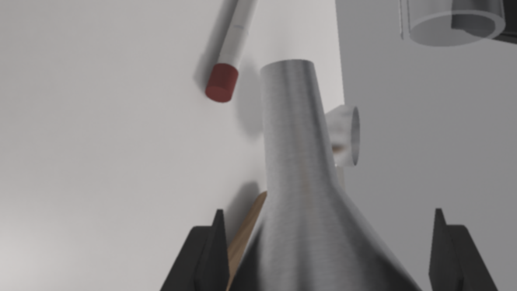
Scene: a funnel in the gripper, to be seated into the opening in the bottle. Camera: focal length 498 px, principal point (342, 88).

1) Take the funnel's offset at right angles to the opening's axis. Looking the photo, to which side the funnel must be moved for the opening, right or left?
Right
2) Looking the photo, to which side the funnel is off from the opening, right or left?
Left
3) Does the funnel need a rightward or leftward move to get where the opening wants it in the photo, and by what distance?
Rightward, 32 mm
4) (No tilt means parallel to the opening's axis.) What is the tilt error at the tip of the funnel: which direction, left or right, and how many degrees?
Left, 8°
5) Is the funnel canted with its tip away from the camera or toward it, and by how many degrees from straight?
Tip toward the camera, 2°
